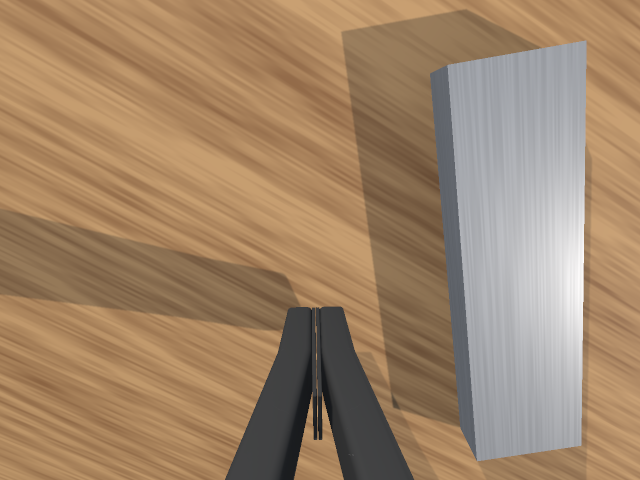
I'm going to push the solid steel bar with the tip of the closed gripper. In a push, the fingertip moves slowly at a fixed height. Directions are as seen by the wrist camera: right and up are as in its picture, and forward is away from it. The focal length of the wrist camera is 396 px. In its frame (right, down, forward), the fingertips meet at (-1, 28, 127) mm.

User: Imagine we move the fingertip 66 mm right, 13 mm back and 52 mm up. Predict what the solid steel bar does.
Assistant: It slides, and turns clockwise by about 30° (seen from above).

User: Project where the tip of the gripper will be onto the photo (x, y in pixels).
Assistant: (546, 156)

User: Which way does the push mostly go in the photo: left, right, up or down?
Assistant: right

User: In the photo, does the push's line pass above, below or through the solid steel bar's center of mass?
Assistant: Above it

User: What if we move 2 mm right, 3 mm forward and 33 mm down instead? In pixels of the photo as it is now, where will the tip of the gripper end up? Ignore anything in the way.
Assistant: (323, 426)
